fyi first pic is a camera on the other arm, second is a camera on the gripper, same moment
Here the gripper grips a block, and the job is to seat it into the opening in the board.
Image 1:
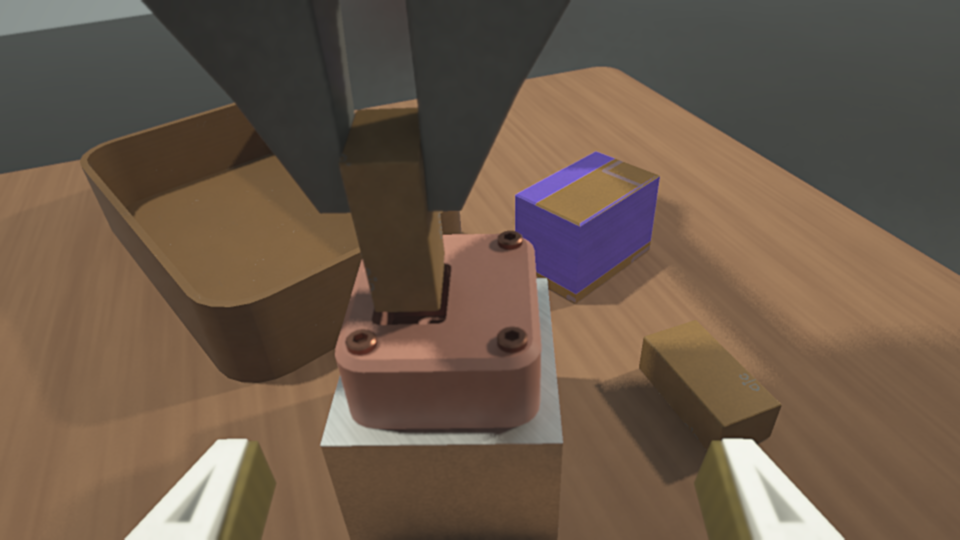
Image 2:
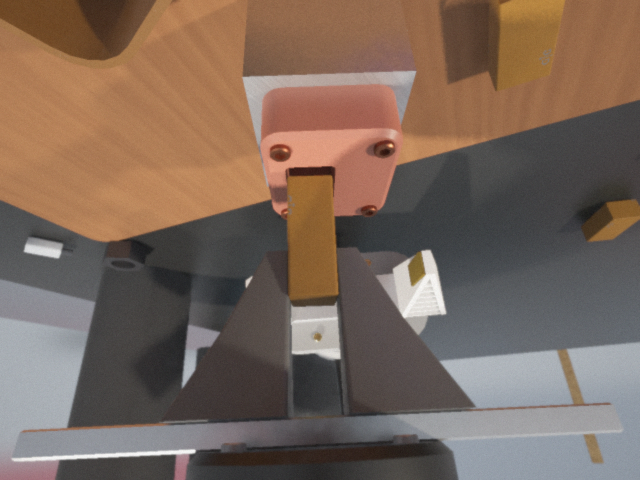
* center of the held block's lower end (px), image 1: (411, 280)
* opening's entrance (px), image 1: (413, 292)
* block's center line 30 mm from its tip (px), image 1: (389, 156)
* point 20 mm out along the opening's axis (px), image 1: (401, 209)
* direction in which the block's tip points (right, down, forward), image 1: [0.05, 0.73, 0.68]
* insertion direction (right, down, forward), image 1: [0.04, 0.80, 0.60]
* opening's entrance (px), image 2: (310, 186)
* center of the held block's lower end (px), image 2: (310, 190)
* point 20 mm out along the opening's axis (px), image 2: (313, 243)
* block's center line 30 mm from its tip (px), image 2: (313, 285)
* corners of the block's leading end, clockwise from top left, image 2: (287, 176), (332, 174), (330, 202), (291, 203)
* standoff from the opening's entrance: 2.2 mm
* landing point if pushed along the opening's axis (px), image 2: (310, 184)
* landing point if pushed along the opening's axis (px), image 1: (412, 289)
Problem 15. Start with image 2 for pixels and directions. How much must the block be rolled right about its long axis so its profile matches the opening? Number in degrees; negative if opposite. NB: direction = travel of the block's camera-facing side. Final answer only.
0
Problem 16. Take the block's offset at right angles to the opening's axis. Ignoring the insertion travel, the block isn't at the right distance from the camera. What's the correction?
Move it farther from the camera.
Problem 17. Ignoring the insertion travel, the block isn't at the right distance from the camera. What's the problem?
It's too close to the camera.
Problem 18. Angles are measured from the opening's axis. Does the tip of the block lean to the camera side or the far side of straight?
It leans to the camera side, by 6°.
